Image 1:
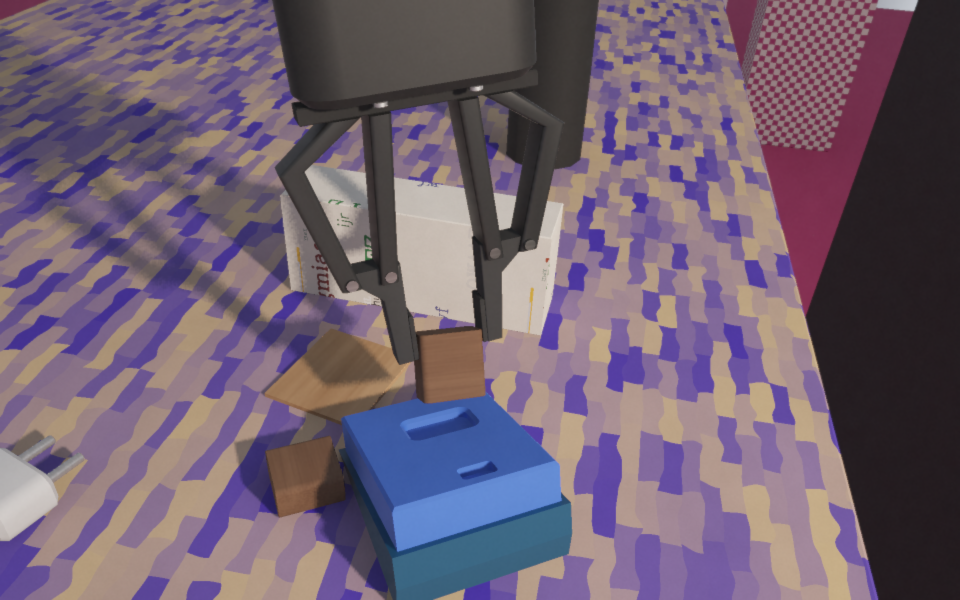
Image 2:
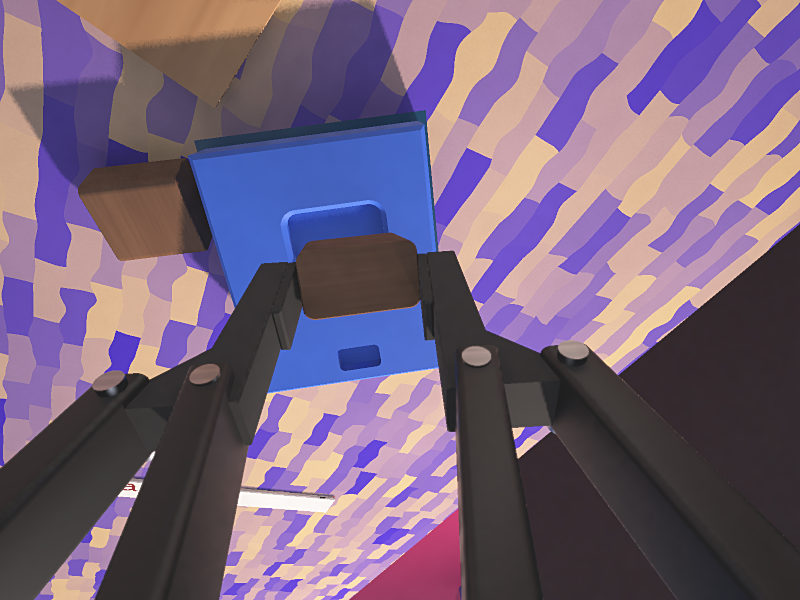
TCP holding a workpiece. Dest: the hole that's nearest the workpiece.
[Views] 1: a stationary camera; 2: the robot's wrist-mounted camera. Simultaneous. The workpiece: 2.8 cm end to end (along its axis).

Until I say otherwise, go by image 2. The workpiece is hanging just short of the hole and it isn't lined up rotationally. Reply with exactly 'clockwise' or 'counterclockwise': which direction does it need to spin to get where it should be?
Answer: counterclockwise

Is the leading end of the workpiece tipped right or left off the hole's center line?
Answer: Left

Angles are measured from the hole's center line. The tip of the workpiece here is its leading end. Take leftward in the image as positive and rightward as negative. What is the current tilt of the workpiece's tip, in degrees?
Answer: 2°

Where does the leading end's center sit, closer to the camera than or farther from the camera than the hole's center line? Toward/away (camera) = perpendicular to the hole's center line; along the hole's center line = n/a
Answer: Farther

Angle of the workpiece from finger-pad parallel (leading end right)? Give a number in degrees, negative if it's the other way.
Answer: -8

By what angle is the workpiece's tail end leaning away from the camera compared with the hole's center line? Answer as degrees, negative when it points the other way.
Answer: -13
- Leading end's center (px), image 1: x=451, y=396
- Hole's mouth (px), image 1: x=439, y=423
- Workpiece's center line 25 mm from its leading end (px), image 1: x=447, y=338
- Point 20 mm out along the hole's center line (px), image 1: x=435, y=381
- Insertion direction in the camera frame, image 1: [0.07, 0.94, 0.33]
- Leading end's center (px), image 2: x=354, y=264
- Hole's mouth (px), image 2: x=337, y=238
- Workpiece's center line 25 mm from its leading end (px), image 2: x=359, y=277
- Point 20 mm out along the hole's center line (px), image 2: x=333, y=260
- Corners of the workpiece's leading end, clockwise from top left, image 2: x=301, y=241, x=398, y=231, x=403, y=286, x=309, y=297
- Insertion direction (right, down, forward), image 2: [-0.09, -0.42, 0.91]
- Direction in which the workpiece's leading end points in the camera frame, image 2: [-0.16, -0.20, 0.97]
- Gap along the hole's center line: 13.4 mm
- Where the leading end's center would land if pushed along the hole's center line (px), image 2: x=354, y=249
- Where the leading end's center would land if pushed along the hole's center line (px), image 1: x=453, y=424

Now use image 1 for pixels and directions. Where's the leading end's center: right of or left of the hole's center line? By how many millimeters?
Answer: Right, 5.9 mm

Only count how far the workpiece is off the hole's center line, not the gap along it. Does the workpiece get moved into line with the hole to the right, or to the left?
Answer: left
